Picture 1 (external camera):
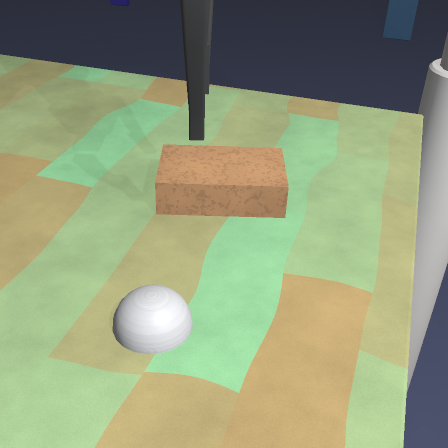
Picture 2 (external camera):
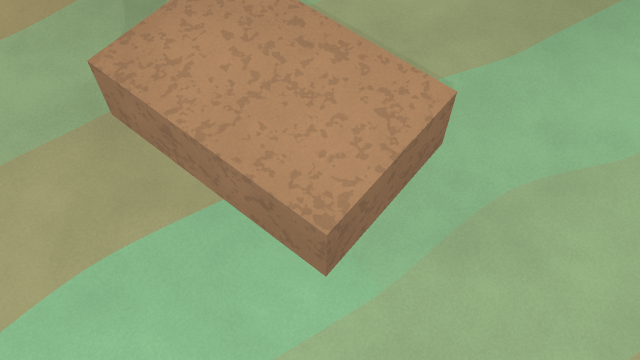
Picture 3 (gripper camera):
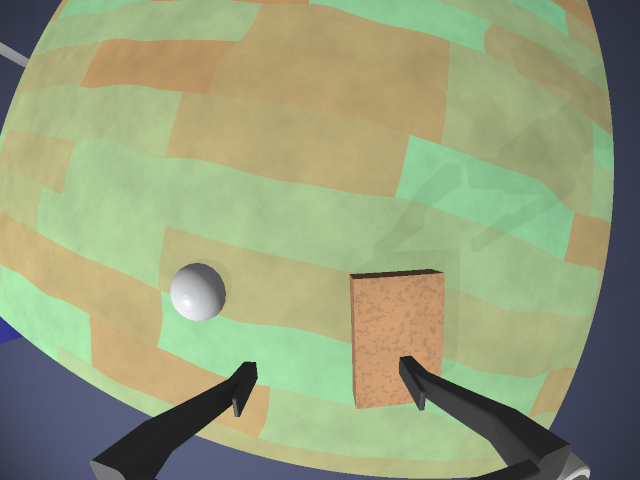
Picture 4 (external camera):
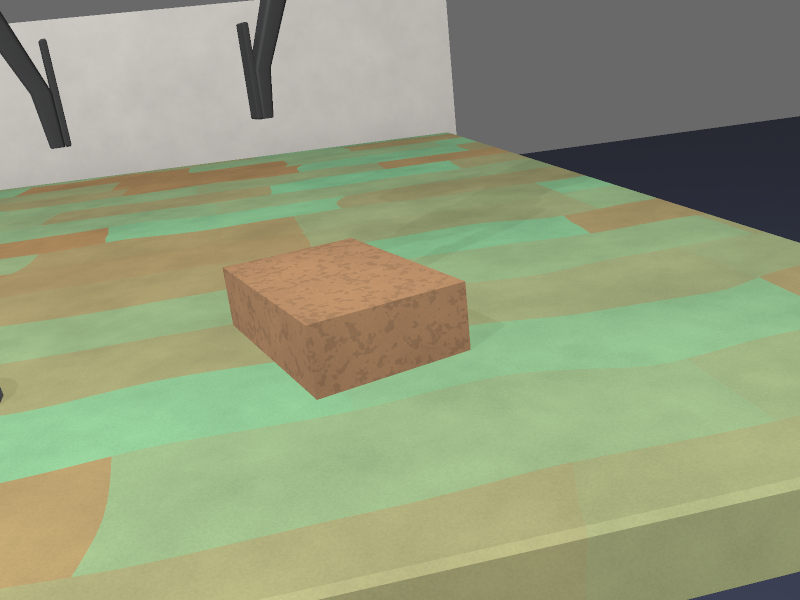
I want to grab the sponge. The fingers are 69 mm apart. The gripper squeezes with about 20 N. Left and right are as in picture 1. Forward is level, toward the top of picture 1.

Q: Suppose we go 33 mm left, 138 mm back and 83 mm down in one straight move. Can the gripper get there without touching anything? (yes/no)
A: no
